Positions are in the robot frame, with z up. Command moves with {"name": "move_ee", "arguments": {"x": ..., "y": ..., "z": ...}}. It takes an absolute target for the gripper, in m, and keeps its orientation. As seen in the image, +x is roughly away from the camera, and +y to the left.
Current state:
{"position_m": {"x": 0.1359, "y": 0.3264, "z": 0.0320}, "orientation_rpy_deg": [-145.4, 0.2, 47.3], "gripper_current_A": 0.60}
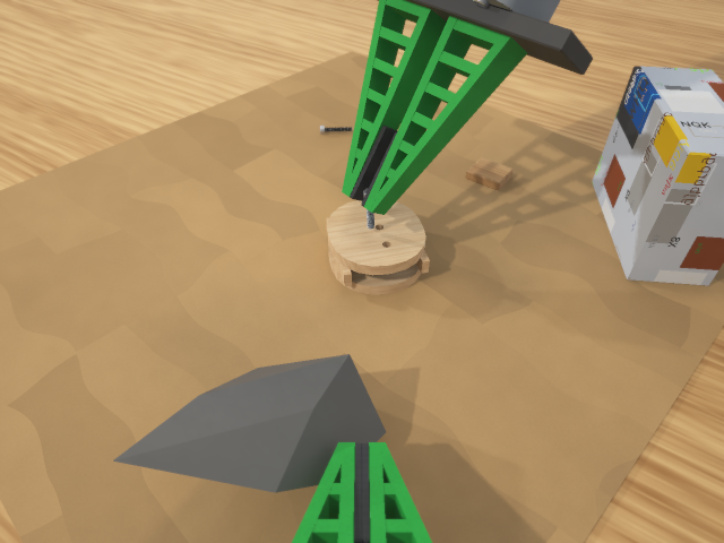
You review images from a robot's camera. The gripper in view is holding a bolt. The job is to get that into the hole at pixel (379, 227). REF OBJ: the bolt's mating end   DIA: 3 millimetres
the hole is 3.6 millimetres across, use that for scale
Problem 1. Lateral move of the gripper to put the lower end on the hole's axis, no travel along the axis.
{"name": "move_ee", "arguments": {"x": 0.1393, "y": 0.3231, "z": 0.0320}}

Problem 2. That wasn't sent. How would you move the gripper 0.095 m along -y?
{"name": "move_ee", "arguments": {"x": 0.1359, "y": 0.2314, "z": 0.0320}}
